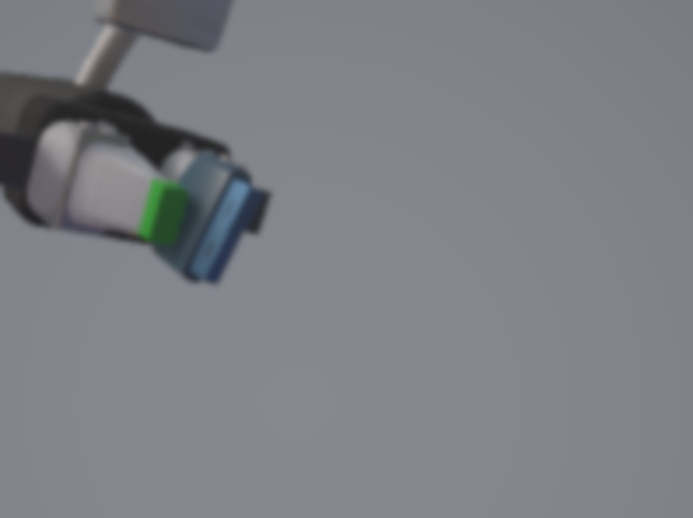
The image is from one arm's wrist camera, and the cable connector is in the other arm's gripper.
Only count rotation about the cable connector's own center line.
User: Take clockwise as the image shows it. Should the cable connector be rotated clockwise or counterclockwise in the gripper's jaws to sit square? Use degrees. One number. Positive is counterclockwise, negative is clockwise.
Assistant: 10.3
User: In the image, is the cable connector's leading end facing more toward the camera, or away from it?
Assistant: toward
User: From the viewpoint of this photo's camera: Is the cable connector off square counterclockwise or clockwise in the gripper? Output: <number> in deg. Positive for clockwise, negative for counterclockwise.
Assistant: 10.3
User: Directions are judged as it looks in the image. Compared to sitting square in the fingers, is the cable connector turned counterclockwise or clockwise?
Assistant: clockwise
